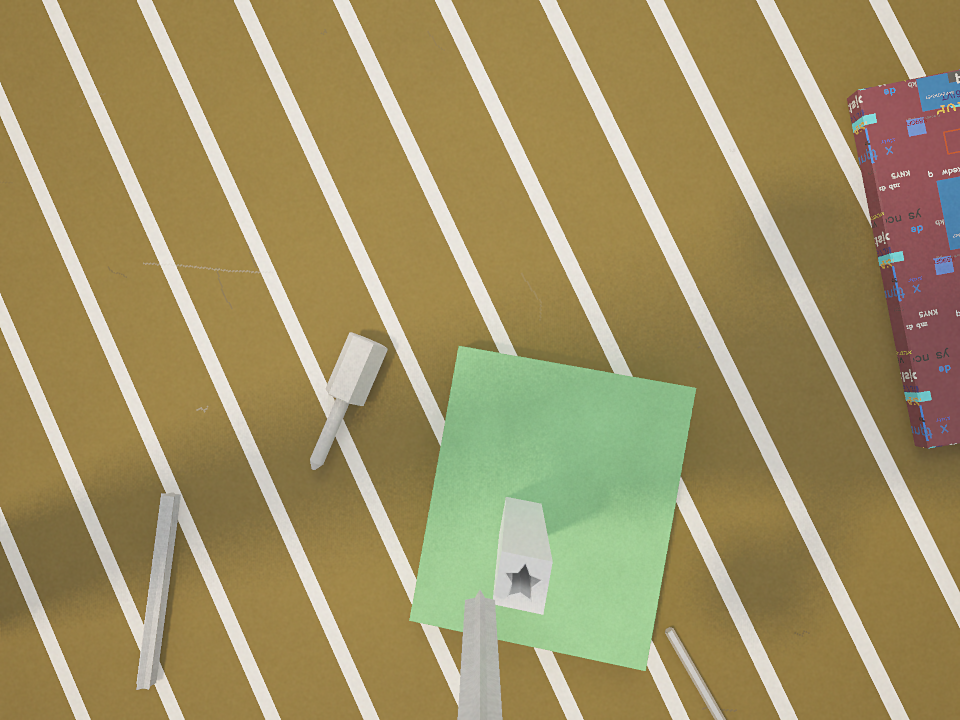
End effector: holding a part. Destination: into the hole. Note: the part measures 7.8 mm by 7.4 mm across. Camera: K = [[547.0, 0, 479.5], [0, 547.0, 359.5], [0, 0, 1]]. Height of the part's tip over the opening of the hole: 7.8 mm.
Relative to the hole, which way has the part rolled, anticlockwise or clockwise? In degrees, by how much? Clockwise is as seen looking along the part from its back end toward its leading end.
anticlockwise, 10°
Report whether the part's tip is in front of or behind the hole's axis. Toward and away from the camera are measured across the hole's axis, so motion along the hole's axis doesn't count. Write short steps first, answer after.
Leading end at (480, 604), hole at (522, 582)
Gap along the axis ≈ 7.8 mm
Pushed straight in, it lands at (481, 592)
Its miss has a component of 13.1 px away from the viewer
Scale that way ≈ 3.66 px/mm
Offset = 13.1 / 3.66 = 3.6 mm
Answer: behind
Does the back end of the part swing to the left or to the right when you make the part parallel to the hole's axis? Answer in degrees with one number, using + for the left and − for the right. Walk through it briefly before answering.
Leading end at (480, 604)
30 mm back along its center line: (480, 669)
If it were straight, that would be at (470, 667)
The difference has a component of 9.6 px to the right
At about 4.85 px/mm, that's 9.6 / 4.85 = 2.0 mm
Its back end leans asin(2.0 / 30) = 4° that way, so its leading end points to the left
Answer: +4
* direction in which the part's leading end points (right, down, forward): [0.00, 0.00, 1.00]
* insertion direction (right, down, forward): [0.06, 0.01, 1.00]
